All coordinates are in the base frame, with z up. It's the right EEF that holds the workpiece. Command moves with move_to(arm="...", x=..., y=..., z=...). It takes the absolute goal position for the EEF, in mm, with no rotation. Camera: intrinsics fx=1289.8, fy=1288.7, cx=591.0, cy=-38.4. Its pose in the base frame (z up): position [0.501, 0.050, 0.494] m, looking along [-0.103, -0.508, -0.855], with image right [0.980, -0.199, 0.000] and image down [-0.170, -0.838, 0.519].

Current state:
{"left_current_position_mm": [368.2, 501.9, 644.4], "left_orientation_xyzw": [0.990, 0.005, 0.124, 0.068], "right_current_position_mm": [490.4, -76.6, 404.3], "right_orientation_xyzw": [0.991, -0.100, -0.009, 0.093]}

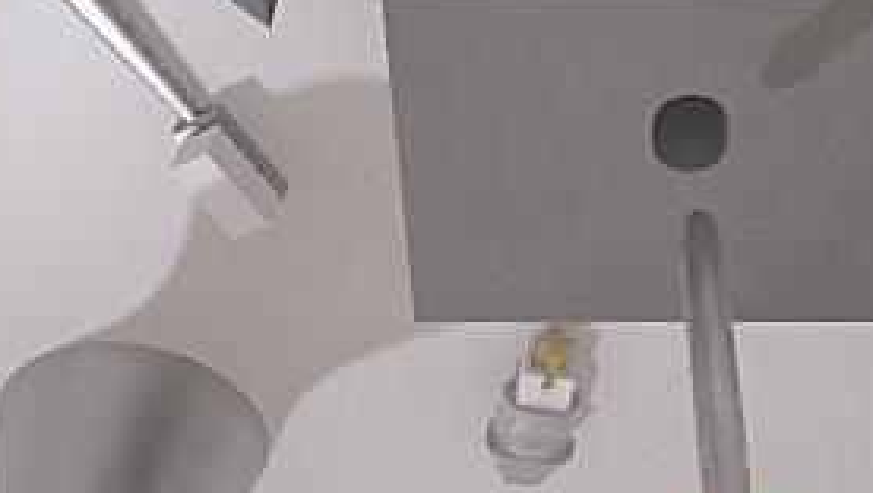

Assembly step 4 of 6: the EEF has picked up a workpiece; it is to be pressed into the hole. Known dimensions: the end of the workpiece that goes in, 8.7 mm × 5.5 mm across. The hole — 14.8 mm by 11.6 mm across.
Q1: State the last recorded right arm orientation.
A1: [0.991, -0.100, -0.009, 0.093]

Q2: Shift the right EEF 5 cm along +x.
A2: move_to(arm="right", x=540.4, y=-76.6, z=404.3)

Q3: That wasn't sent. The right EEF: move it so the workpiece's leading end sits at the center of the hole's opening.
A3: move_to(arm="right", x=490.7, y=-74.5, z=387.1)
